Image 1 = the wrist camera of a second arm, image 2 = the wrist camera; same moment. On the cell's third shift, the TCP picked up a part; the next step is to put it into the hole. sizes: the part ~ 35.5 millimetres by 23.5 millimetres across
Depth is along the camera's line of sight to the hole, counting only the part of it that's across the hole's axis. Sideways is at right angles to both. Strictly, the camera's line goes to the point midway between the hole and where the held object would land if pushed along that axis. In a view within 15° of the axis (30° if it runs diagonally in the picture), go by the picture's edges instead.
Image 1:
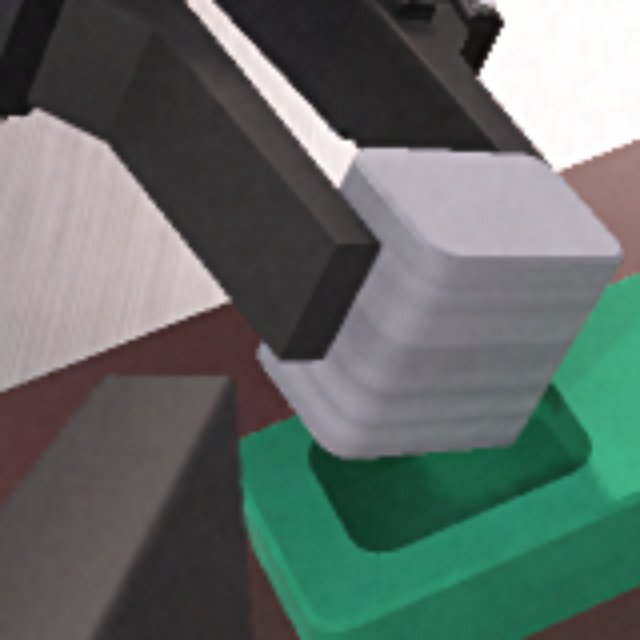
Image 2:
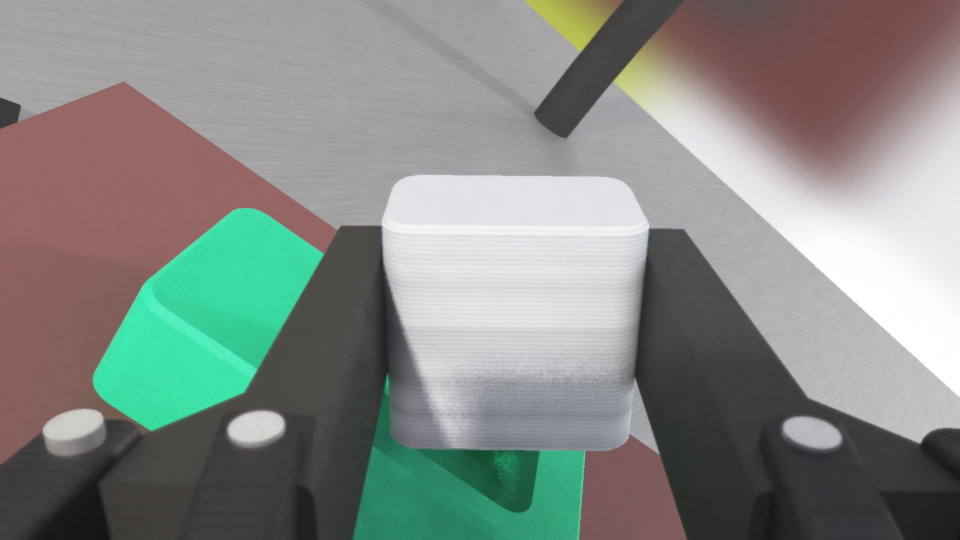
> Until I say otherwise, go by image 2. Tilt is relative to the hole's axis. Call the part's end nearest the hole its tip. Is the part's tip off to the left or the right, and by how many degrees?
The right, 34°

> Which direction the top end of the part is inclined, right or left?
It is inclined to the left.

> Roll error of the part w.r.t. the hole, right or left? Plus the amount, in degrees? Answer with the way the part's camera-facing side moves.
8 degrees right

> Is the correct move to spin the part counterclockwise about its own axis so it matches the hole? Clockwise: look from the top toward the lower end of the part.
No

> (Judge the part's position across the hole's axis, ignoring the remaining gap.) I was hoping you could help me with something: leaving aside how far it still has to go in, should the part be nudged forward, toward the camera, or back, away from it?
back

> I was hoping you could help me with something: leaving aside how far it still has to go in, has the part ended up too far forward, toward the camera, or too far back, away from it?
forward
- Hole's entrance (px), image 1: (449, 451)
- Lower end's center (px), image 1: (388, 399)
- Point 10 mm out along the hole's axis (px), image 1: (440, 405)
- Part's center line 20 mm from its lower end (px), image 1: (448, 288)
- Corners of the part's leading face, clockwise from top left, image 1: (251, 351), (438, 344), (518, 444), (331, 460)
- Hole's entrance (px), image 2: (446, 413)
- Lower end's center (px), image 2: (508, 408)
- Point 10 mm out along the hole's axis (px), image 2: (480, 374)
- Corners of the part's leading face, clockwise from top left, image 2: (406, 371), (606, 373), (626, 451), (393, 448)
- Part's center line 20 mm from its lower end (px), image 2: (511, 293)
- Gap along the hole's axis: 10 mm
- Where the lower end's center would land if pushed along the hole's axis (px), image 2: (471, 449)
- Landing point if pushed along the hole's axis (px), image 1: (398, 446)

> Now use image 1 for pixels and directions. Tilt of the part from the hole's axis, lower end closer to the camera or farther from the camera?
Closer

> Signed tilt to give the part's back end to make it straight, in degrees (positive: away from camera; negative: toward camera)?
-9°

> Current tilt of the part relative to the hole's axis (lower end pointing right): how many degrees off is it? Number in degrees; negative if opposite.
-34
